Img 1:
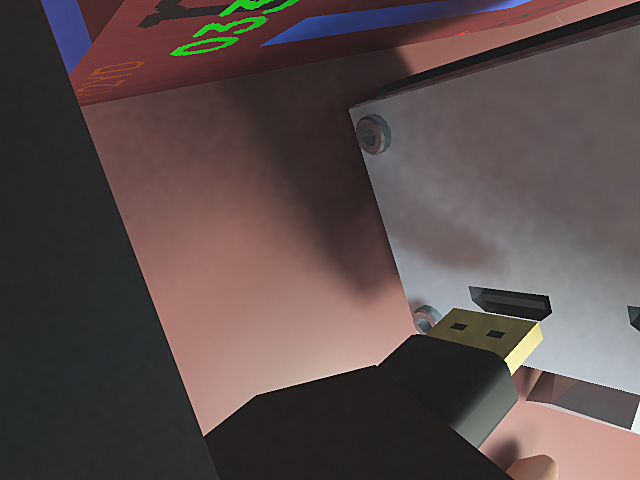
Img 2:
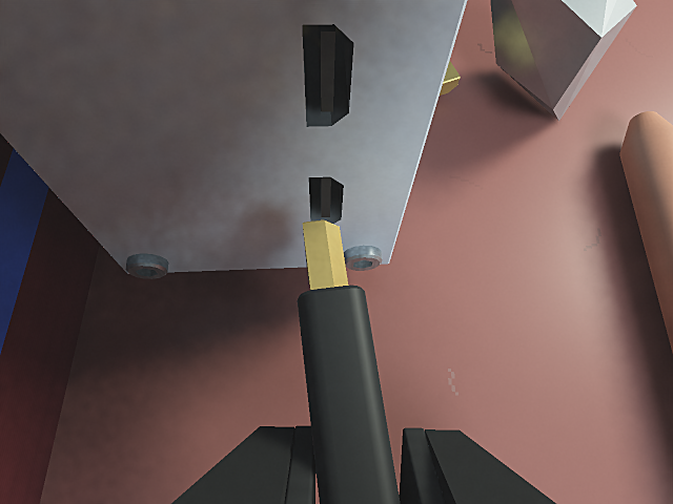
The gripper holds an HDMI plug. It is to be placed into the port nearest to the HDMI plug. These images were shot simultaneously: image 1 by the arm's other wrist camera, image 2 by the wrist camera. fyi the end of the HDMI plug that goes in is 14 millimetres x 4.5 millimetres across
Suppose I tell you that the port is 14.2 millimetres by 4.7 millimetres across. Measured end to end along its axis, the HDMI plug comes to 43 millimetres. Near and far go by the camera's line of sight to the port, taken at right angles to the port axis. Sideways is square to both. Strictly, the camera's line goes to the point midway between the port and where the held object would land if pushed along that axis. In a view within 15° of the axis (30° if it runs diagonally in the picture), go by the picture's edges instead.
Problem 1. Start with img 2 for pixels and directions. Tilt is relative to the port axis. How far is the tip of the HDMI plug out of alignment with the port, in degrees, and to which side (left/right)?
5 degrees, left

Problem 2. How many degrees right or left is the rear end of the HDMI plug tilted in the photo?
5° right.

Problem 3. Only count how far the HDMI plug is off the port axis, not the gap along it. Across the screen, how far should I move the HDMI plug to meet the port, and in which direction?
0.9 mm to the right

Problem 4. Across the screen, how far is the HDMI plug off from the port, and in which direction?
0.9 mm to the left

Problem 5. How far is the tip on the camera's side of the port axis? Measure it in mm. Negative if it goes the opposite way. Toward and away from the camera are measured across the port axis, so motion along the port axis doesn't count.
+3.3

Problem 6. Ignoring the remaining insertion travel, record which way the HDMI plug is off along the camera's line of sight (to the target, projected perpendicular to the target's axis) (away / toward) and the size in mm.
Toward, 3.3 mm

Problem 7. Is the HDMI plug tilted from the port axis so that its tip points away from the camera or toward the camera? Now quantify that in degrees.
toward, 1°

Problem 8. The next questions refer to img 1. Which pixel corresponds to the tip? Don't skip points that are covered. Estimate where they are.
[497, 326]

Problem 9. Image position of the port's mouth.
[508, 303]

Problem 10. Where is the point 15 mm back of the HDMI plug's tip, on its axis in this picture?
[434, 391]

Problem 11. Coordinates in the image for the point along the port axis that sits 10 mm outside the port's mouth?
[472, 335]

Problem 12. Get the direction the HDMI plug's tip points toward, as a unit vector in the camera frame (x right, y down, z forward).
[0.72, -0.48, 0.49]

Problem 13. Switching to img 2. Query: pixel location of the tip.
[321, 243]

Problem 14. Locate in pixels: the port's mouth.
[326, 203]

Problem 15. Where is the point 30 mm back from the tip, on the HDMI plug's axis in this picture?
[355, 490]

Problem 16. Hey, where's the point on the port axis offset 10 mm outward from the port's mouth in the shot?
[329, 267]

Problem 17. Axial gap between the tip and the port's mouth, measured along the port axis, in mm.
7.8 mm

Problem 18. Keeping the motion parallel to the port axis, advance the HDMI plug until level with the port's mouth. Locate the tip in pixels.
[319, 192]

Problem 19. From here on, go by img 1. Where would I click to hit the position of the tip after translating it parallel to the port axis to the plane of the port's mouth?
[526, 300]

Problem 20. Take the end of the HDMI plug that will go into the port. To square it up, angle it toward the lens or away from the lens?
Away from the lens

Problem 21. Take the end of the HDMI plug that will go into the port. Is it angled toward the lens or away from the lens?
Toward the lens
